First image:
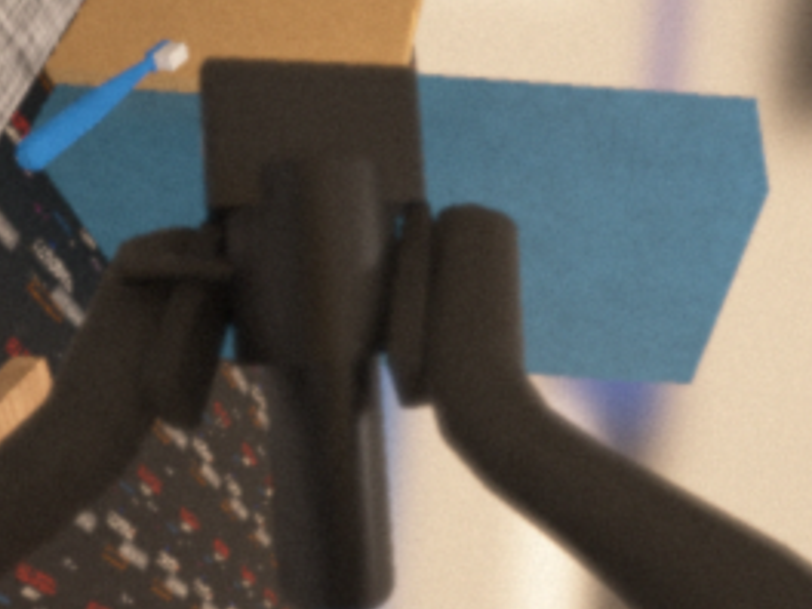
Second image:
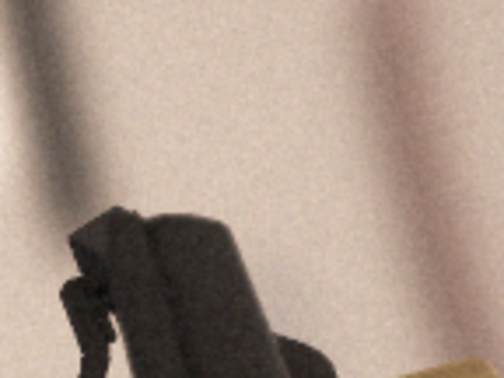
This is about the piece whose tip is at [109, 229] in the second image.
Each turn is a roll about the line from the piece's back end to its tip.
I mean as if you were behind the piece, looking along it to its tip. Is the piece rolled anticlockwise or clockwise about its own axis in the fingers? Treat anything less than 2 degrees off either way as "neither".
clockwise
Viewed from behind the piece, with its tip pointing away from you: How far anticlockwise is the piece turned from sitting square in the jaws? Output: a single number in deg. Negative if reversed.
-22
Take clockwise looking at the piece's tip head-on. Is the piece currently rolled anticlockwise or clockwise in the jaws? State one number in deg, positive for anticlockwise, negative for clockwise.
22
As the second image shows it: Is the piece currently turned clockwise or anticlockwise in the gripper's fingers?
anticlockwise
